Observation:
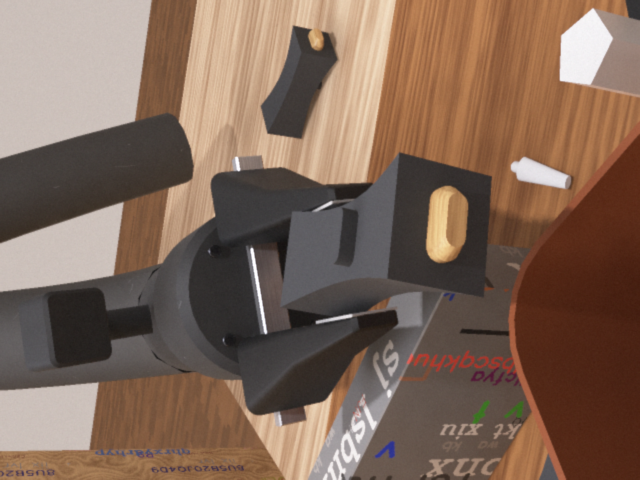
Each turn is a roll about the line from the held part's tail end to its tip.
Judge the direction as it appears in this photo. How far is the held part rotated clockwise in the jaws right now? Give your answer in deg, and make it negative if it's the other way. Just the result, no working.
18
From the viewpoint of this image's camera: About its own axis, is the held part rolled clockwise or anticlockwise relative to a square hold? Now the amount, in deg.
18 deg clockwise
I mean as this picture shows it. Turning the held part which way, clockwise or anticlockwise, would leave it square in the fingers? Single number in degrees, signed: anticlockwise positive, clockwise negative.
18
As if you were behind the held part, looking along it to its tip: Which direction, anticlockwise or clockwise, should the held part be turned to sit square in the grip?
Clockwise
